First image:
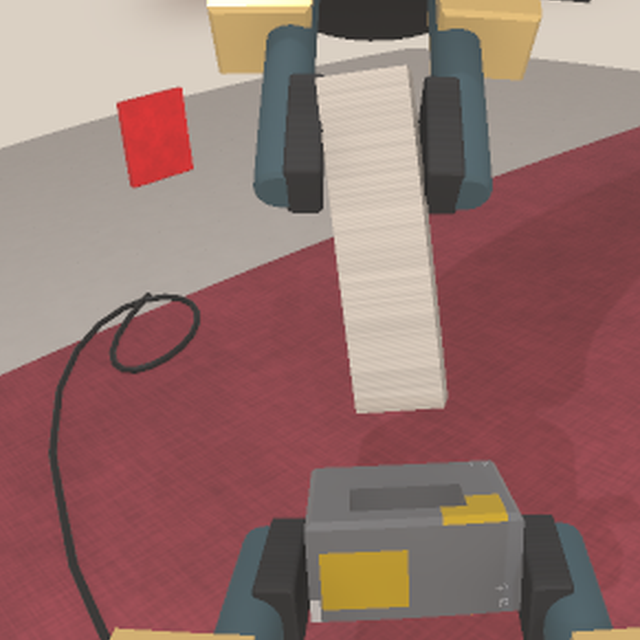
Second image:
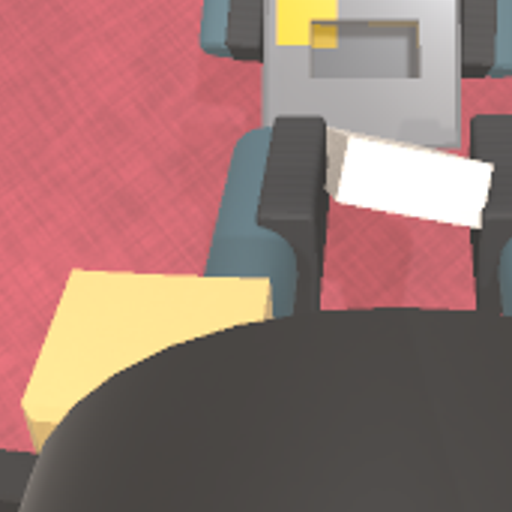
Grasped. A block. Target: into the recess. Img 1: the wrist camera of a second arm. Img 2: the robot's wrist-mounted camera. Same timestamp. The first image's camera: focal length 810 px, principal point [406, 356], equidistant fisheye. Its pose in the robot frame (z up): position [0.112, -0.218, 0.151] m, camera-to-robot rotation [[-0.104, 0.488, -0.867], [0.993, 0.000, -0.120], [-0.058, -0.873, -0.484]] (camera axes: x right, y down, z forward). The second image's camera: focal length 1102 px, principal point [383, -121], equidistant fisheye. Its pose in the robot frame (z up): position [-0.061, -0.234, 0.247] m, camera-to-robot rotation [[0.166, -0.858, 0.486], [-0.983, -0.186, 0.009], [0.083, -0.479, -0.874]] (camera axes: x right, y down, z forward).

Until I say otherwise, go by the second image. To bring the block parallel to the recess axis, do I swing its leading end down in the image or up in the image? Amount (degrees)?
0°
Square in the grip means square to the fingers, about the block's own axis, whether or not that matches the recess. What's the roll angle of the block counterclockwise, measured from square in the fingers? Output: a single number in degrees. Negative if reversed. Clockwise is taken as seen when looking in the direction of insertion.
-12
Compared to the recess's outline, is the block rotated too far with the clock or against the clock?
with
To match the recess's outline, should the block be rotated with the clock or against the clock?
against
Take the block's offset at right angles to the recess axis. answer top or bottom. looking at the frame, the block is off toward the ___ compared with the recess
bottom
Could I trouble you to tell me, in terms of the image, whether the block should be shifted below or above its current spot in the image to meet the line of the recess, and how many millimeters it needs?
Above, 18.4 mm
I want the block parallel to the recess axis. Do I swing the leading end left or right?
Right
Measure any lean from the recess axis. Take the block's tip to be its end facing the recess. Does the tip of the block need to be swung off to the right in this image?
Yes.
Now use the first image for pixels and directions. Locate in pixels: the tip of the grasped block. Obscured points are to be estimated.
[402, 405]
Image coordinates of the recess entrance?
[406, 497]
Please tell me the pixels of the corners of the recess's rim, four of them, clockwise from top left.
[349, 489], [459, 483], [467, 505], [350, 511]
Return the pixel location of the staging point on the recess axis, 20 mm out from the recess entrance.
[403, 382]
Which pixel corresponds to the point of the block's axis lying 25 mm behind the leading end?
[387, 272]
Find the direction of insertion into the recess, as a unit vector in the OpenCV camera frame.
[0.02, 0.98, 0.21]
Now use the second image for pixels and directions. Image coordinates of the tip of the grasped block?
[361, 156]
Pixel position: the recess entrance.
[365, 48]
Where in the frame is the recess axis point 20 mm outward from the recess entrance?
[366, 42]
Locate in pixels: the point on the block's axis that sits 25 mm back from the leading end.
[378, 165]
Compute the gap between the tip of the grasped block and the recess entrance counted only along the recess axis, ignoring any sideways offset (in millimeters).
11.2
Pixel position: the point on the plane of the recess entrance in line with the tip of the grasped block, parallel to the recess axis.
[360, 153]
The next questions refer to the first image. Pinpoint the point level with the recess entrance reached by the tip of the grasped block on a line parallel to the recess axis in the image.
[404, 461]
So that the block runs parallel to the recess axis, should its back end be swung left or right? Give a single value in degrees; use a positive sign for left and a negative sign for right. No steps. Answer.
-5
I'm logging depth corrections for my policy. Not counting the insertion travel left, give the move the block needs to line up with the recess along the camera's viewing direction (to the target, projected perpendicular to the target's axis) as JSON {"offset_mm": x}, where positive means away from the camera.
{"offset_mm": -18.4}
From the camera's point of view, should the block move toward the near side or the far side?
Toward the near side.
